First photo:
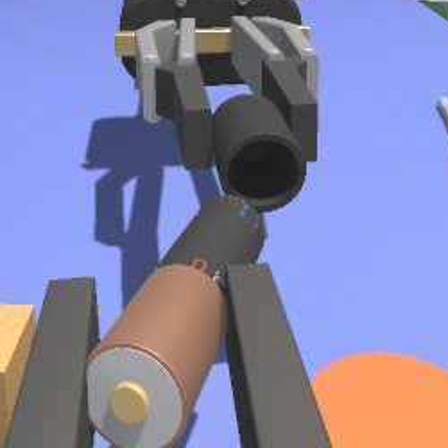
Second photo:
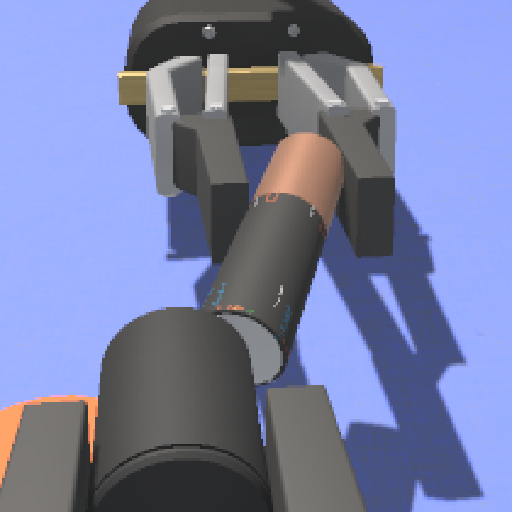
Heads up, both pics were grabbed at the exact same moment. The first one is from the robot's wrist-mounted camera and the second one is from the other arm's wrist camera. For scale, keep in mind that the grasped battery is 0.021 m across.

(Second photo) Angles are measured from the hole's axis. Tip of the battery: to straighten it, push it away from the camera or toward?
Toward
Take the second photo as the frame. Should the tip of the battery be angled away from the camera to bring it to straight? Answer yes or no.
no
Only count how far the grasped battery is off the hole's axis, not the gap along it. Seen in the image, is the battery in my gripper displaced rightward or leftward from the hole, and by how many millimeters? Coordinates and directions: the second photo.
Rightward, 12.3 mm
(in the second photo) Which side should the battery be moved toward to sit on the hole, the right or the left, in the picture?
left
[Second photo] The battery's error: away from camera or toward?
Away from the camera.
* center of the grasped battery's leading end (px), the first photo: [229, 230]
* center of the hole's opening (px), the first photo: [263, 173]
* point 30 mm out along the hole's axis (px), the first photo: [285, 228]
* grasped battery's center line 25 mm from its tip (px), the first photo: [204, 273]
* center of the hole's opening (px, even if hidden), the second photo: [176, 369]
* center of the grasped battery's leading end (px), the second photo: [237, 349]
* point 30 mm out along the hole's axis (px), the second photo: [174, 276]
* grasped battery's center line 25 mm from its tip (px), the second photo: [268, 269]
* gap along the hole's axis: 15.5 mm
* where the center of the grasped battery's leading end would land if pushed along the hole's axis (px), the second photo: [245, 404]
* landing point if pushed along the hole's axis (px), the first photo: [222, 201]
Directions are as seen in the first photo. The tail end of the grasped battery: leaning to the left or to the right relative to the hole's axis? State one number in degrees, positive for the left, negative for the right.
19
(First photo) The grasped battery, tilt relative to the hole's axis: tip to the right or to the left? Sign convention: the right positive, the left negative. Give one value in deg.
19
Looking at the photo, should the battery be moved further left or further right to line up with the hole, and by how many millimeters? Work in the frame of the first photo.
Further right, 14.7 mm
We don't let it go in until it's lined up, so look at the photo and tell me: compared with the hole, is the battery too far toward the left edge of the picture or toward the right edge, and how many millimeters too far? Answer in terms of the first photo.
Toward the left edge, 14.7 mm
